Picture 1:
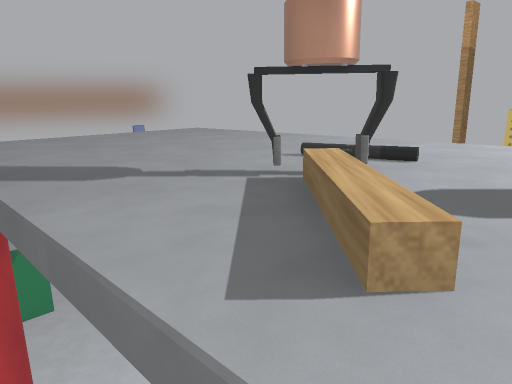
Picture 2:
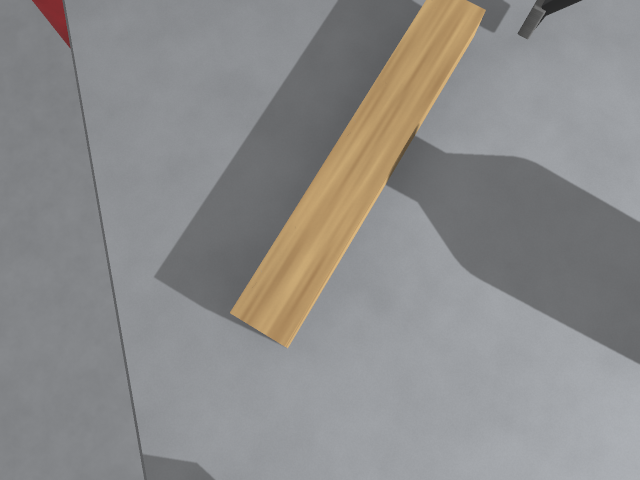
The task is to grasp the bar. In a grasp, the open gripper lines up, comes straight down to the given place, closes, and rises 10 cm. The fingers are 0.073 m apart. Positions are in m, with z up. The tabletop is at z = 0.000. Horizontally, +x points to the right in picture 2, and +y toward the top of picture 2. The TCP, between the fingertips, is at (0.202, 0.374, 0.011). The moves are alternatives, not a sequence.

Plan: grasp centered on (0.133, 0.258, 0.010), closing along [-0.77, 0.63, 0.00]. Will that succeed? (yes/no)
yes

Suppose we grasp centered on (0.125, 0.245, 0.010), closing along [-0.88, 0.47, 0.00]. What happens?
It's held firmly, and lifts cleanly.

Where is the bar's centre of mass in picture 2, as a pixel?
(363, 161)
